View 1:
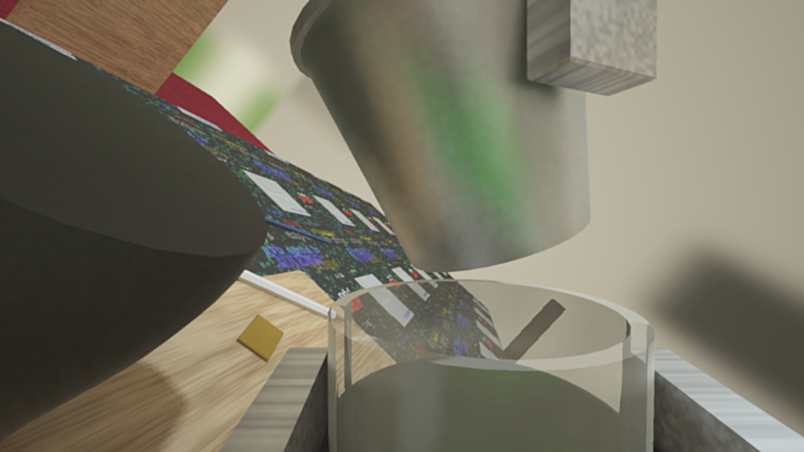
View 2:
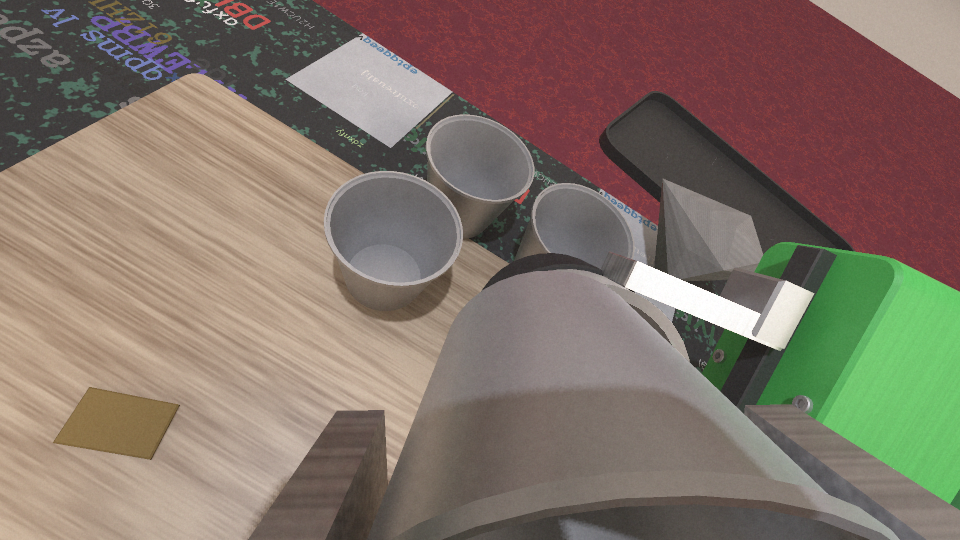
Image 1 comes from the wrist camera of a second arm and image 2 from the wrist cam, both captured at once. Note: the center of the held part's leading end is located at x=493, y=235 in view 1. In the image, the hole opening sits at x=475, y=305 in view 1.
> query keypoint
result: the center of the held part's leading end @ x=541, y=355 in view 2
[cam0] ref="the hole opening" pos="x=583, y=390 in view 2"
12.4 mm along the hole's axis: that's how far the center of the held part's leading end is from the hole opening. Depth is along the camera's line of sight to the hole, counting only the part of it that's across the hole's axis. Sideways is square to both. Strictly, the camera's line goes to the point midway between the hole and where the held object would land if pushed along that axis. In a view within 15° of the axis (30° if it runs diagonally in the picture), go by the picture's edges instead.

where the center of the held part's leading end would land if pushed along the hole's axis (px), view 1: x=493, y=286
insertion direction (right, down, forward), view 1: [0.00, 1.00, 0.02]
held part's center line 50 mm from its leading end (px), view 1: x=432, y=24
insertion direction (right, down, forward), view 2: [-0.02, -0.15, 0.99]

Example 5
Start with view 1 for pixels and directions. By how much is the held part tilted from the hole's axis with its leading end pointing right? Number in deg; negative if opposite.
16

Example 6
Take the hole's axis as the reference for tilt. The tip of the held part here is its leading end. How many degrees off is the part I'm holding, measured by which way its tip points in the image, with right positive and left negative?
16°

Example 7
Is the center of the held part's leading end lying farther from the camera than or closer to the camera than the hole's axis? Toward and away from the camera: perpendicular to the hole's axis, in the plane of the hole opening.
farther
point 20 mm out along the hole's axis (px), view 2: x=608, y=433
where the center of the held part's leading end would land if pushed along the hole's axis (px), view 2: x=533, y=337

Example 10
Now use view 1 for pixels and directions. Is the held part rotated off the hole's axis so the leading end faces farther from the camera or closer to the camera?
farther

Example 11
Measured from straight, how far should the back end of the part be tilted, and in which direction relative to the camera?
12°, away from the camera
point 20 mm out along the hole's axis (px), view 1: x=476, y=201

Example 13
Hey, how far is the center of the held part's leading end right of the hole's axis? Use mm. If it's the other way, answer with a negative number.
3.7

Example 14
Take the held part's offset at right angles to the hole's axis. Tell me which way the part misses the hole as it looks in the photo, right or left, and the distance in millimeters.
Right, 3.7 millimeters
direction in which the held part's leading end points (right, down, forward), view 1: [0.31, 0.94, 0.15]
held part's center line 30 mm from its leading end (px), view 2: x=569, y=484

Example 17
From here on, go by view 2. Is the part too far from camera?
No

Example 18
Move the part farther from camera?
Yes

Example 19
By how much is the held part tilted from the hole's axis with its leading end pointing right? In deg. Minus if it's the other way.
9

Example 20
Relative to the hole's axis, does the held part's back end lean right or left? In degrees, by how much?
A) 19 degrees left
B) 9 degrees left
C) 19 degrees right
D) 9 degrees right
B
